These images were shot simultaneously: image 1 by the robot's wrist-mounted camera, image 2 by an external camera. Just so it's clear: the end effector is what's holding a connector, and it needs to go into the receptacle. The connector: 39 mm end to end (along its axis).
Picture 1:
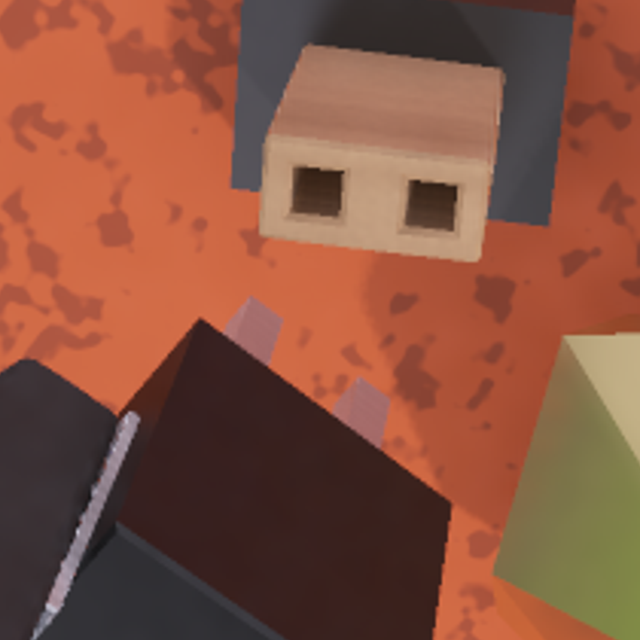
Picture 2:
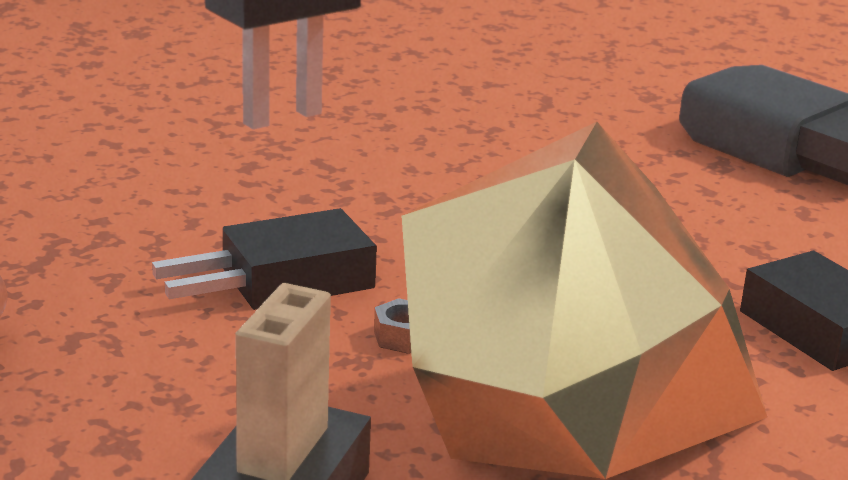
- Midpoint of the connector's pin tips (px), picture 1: x=309, y=362
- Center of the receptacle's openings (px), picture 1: x=373, y=200
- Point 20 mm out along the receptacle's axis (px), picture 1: x=344, y=307
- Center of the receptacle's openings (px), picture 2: x=284, y=311
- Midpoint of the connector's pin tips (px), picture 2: x=282, y=118
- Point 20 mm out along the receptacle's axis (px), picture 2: x=285, y=178
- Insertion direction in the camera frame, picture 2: [-0.05, 0.89, 0.45]
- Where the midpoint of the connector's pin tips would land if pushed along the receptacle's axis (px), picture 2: x=281, y=315
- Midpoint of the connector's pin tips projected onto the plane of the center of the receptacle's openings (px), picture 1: x=356, y=199
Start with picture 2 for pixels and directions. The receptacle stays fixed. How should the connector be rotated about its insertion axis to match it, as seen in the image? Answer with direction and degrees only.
counterclockwise 33 degrees
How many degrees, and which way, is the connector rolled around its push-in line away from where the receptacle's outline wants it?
33° clockwise.
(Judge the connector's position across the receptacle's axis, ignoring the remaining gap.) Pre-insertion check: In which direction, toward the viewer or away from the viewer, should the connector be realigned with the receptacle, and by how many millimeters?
Away from the viewer, 1 mm
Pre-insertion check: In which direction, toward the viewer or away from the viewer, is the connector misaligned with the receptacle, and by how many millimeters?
Toward the viewer, 1 mm
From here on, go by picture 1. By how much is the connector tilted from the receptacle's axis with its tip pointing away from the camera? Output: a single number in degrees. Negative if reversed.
0
